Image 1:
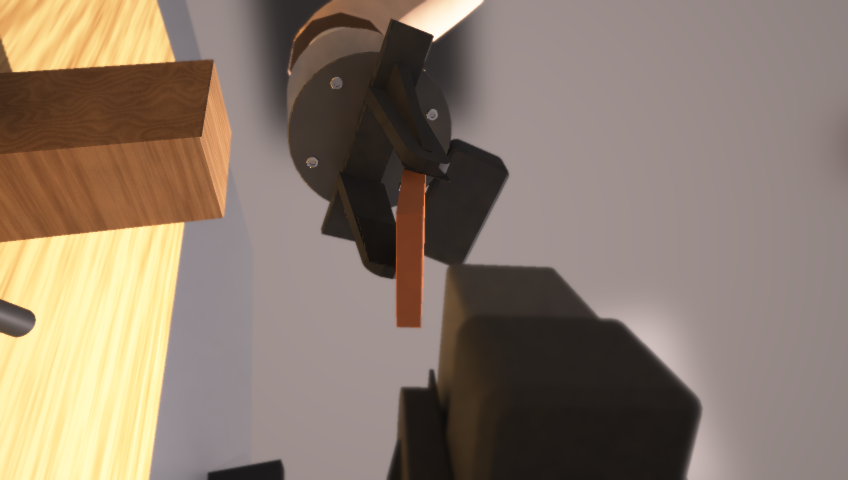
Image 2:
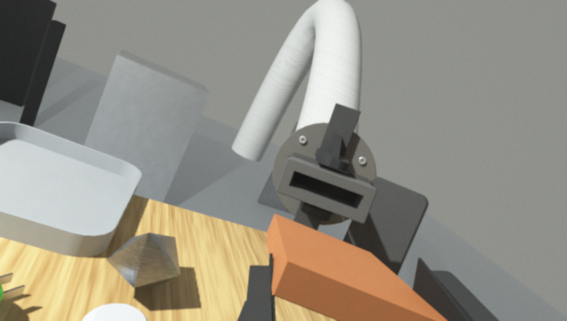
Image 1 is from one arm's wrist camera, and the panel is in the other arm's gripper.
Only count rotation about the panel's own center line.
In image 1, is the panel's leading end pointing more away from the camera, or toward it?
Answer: Toward
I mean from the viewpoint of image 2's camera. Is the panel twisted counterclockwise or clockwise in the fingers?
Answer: Clockwise
